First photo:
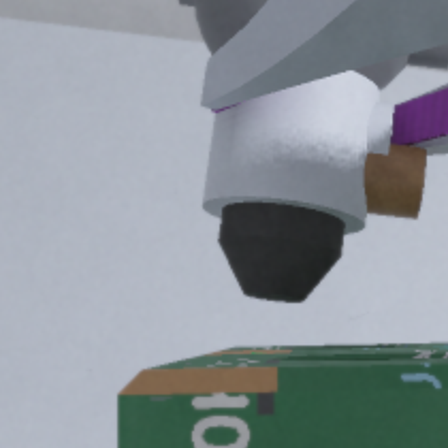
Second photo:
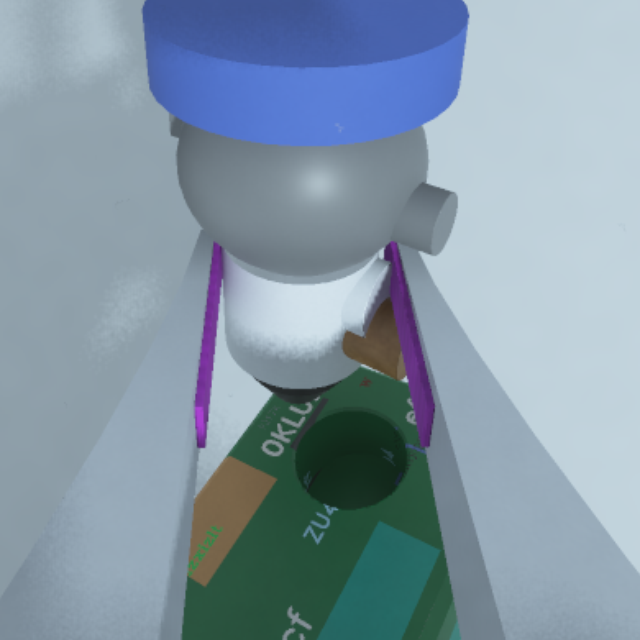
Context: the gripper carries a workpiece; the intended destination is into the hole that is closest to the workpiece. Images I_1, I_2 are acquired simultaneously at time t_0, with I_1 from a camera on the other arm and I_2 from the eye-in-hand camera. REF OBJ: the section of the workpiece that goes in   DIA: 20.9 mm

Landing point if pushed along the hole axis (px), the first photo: [274, 347]
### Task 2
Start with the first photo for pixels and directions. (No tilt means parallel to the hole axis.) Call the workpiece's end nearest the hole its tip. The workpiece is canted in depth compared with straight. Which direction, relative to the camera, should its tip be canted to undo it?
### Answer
Away from the camera
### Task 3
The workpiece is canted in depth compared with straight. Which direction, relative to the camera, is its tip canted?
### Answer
Toward the camera
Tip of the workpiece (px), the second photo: [297, 383]
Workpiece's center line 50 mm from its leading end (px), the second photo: [301, 168]
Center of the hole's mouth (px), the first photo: [355, 346]
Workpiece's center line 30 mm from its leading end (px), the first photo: [295, 125]
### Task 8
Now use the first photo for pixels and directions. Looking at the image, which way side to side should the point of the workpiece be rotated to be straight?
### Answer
Right
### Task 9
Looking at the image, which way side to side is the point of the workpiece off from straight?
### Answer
Left
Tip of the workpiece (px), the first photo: [273, 297]
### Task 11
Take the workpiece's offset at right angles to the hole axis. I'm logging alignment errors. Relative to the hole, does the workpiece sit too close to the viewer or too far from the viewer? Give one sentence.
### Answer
It sits too far from the viewer.
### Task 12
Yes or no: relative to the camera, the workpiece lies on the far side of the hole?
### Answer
Yes
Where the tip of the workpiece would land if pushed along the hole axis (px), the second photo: [303, 412]
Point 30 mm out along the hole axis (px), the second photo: [329, 339]
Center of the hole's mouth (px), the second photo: [350, 454]
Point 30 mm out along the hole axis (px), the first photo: [351, 162]
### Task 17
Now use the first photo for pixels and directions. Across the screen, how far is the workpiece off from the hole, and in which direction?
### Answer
13 mm to the left
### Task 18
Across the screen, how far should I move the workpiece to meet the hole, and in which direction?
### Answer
13 mm to the right
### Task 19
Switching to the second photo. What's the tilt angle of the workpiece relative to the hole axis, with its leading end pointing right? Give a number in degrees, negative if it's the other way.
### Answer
-9
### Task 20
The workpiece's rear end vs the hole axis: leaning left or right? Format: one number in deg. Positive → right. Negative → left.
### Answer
9
